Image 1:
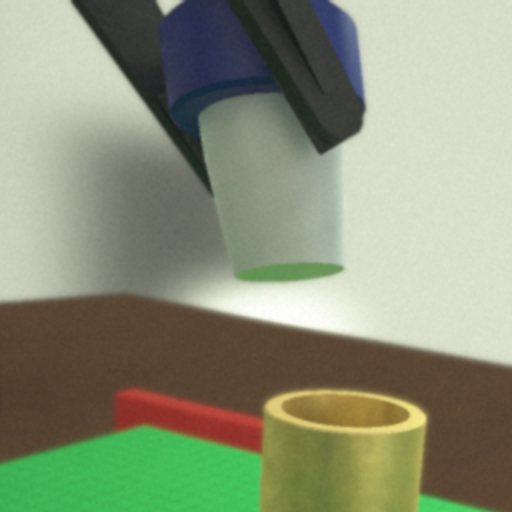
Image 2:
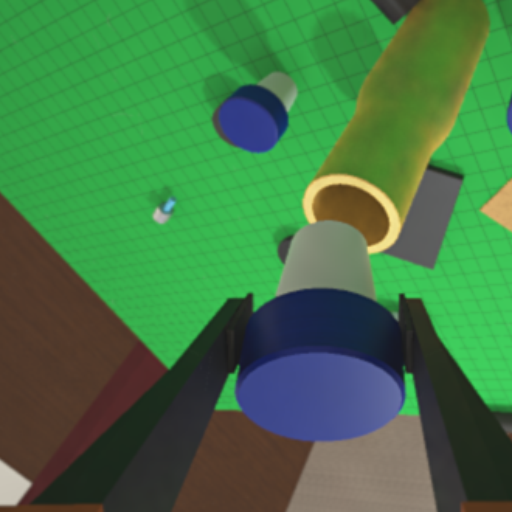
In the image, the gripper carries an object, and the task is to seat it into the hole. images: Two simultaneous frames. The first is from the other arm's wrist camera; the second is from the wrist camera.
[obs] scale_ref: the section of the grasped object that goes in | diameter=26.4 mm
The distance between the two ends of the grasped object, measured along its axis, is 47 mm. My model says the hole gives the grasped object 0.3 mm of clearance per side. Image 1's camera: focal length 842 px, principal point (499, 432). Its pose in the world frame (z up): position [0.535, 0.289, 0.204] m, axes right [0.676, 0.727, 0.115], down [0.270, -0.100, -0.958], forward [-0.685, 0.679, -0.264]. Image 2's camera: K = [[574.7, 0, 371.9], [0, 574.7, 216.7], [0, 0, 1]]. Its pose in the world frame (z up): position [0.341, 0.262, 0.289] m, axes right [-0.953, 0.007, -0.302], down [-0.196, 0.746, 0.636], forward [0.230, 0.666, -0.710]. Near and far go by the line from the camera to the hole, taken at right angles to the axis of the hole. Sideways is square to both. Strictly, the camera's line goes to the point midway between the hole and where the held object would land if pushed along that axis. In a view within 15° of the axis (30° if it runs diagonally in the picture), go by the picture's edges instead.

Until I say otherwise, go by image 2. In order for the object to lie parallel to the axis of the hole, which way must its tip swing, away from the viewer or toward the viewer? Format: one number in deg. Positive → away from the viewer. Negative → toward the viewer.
-8
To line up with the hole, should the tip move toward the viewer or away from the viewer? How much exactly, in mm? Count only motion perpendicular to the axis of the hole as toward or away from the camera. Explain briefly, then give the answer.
Image 2: tip at (329, 249), hole at (350, 216)
Image 1: tip at (290, 273), hole at (346, 409)
Let g be the gap along the axis, d the offset away from image 2's camera, and s the offset to the right in image 2
s ≈ -1.1 mm
In image 2 it looks 10.6 mm out along the axis: 0.72 g + 0.7 d = 10.6
In image 1 it looks -12.6 mm across the axis (right is positive): 0.98 d - 0.21 s = -12.6
Solving: g = 27.5 mm, d = -13.1 mm
=> away, 13.1 mm
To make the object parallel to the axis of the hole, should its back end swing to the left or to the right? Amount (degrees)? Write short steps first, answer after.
Tip at (329, 249)
30 mm back along its center line: (324, 337)
If it were straight, that would be at (284, 333)
The difference has a component of 36.6 px to the right
At about 4.2 px/mm, that's 36.6 / 4.2 = 8.7 mm
Its back end leans asin(8.7 / 30) = 17° that way, so its tip points to the left
=> left, 17 deg
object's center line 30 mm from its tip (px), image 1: (271, 118)
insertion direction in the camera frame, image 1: [-0.11, 0.96, 0.26]
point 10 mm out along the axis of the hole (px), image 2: (339, 236)
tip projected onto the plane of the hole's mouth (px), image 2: (361, 188)
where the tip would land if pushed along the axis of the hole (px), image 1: (283, 409)
